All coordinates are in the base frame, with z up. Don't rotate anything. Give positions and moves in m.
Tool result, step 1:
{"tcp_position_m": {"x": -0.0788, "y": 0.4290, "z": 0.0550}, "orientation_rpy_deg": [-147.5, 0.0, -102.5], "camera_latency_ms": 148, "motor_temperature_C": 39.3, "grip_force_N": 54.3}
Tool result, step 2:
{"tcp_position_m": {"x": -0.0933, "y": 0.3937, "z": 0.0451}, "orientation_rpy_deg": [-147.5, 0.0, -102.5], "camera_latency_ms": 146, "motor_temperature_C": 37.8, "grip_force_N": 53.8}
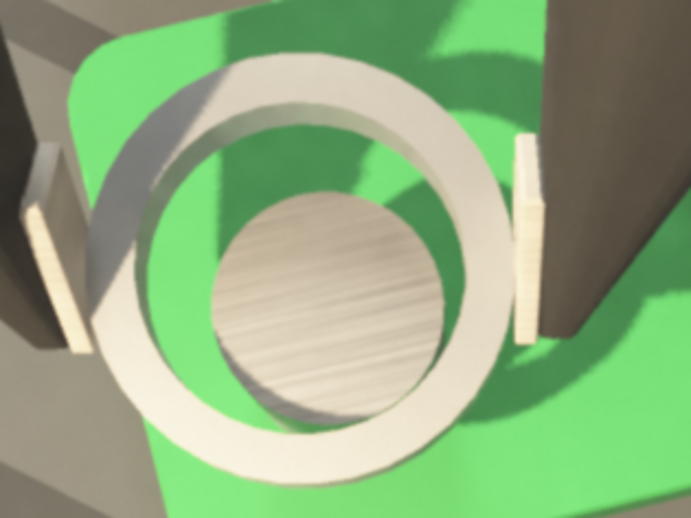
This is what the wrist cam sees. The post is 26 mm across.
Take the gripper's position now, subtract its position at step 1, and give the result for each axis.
{"x": -0.0145, "y": -0.0353, "z": -0.0099}
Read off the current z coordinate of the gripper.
0.0451 m
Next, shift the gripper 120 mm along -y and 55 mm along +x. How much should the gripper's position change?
{"x": 0.0550, "y": -0.1200, "z": 0.0000}
